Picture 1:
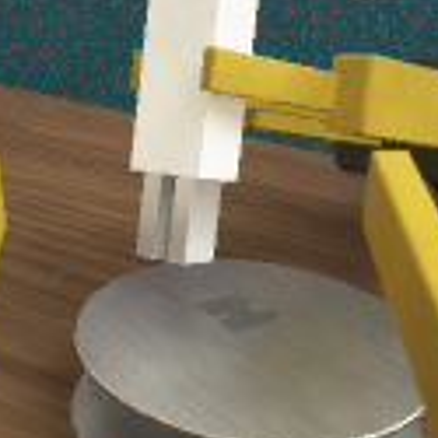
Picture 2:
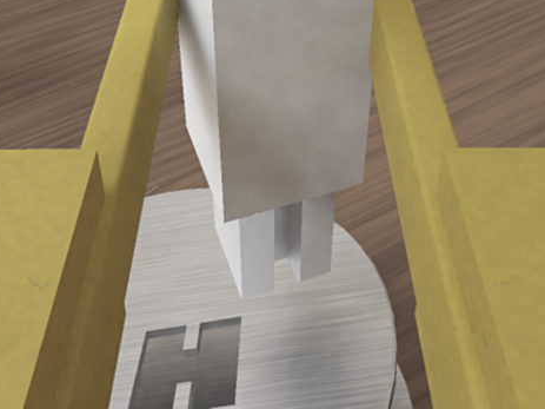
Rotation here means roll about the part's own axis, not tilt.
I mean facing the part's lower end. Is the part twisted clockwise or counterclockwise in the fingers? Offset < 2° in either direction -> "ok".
Clockwise
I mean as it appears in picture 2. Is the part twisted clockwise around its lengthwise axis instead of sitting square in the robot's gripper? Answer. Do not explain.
No
